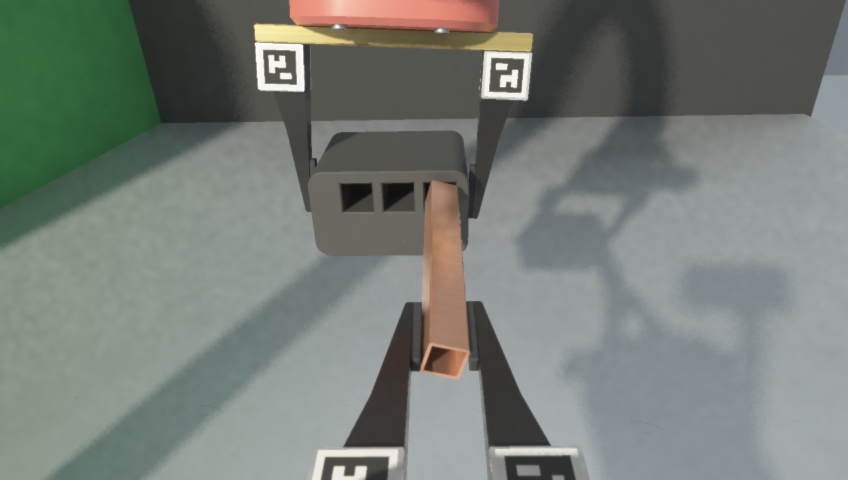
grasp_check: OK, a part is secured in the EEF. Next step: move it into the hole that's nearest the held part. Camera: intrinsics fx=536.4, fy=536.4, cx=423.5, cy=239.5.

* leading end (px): [441, 194]
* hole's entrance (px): [440, 197]
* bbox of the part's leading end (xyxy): [424, 179, 458, 209]
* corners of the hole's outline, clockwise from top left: [424, 183], [455, 183], [455, 211], [424, 211]
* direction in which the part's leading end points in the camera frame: [0.02, -0.55, 0.84]
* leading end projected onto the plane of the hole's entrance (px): [441, 191]
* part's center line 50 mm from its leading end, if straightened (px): [442, 267]
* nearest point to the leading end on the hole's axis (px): [440, 200]
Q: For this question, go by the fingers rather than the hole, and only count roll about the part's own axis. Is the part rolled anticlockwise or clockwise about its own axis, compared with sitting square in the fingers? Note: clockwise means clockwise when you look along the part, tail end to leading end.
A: clockwise
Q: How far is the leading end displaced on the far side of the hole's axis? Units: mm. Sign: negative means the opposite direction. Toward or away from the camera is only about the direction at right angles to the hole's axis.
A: -2
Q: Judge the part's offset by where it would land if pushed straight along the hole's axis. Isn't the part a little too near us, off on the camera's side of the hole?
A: Yes
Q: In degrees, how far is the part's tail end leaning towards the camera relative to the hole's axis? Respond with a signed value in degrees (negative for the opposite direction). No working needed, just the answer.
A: -4
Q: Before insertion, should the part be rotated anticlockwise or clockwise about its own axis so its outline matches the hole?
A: anticlockwise
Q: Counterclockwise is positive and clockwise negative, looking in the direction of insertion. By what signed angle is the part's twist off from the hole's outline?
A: -16°
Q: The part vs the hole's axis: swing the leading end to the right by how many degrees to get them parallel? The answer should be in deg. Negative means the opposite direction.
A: 0
